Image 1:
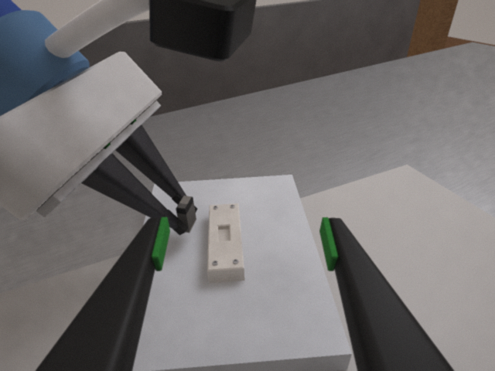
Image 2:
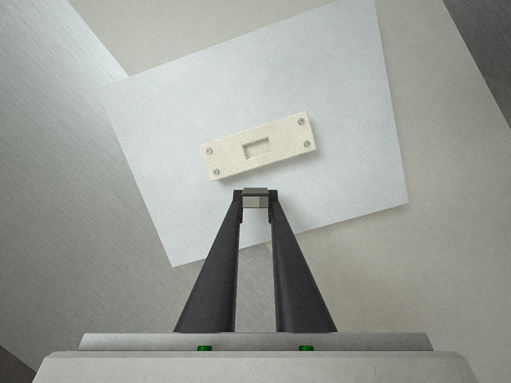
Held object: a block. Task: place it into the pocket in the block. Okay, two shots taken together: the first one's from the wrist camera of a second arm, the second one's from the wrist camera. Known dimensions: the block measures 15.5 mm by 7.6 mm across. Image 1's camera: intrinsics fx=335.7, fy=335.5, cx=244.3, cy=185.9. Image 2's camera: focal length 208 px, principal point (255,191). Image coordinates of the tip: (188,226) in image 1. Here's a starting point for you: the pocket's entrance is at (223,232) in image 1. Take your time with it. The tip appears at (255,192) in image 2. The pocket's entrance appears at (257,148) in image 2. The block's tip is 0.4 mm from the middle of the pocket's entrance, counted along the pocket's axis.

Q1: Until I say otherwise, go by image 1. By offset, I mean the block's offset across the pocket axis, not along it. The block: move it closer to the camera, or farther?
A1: Closer
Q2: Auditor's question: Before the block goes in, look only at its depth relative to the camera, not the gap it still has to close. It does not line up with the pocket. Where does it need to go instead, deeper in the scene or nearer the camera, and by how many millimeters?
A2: Nearer the camera, 12.9 mm
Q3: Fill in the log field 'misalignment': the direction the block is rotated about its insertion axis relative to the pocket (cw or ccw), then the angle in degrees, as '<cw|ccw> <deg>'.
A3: cw 17.1
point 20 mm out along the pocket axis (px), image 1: (221,212)
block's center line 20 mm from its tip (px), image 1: (185,206)
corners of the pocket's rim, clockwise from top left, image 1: (217,225), (229,224), (229,239), (217,240)
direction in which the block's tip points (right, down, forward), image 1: [0.03, 0.80, 0.60]
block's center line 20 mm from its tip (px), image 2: (255,199)
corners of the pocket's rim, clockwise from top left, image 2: (242,145), (268,137), (272,151), (247,159)
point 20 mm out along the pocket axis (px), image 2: (256,148)
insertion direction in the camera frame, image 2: [0.03, -0.20, 0.98]
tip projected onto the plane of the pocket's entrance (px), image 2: (255,192)
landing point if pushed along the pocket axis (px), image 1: (188,226)
